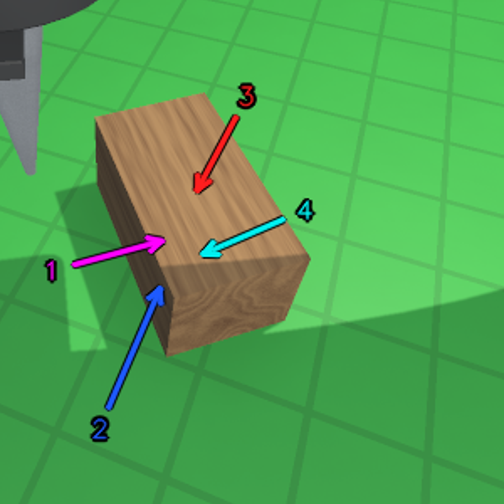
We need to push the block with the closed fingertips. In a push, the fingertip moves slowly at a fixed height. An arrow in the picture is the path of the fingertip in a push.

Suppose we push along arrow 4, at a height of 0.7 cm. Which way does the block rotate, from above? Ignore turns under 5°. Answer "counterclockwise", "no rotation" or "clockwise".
clockwise

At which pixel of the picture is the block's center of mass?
[186, 215]

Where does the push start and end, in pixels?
From [283, 219] to [203, 253]
